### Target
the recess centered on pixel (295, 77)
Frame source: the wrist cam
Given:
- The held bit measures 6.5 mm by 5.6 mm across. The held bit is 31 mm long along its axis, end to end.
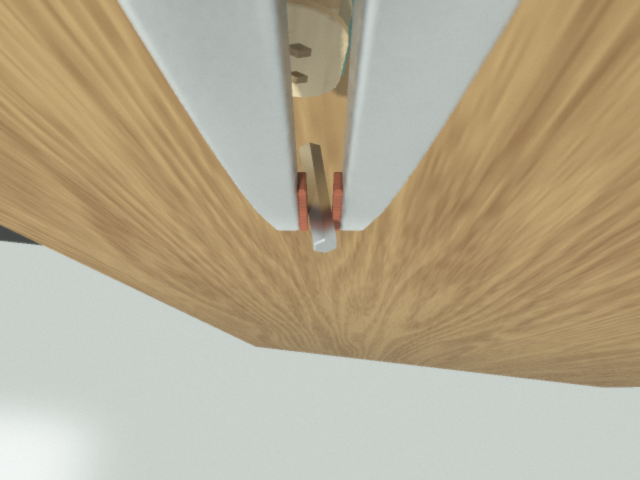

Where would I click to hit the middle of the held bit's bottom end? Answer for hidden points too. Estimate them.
(309, 149)

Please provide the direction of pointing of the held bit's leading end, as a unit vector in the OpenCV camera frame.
[-0.13, -0.84, 0.53]

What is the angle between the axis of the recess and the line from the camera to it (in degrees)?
63

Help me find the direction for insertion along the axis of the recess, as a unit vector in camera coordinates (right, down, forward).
[0.12, -0.97, 0.23]

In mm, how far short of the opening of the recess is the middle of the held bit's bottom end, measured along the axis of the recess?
17 mm

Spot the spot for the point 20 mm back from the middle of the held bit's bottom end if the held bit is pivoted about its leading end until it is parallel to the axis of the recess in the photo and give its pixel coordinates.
(300, 221)

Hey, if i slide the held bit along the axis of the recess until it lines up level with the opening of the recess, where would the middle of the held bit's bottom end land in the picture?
(317, 90)

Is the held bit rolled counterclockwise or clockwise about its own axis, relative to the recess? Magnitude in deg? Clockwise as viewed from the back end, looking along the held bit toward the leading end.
6° counterclockwise

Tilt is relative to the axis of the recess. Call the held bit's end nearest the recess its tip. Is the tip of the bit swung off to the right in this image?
No.

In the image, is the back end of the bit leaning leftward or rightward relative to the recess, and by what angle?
Rightward, 12°

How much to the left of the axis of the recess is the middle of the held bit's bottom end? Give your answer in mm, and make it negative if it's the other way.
-6

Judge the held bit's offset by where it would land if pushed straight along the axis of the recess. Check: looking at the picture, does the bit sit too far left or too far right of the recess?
Too far right

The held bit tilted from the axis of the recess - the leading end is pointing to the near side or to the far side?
Far side

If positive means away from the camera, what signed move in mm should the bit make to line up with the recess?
-5 mm

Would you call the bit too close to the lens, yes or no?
No
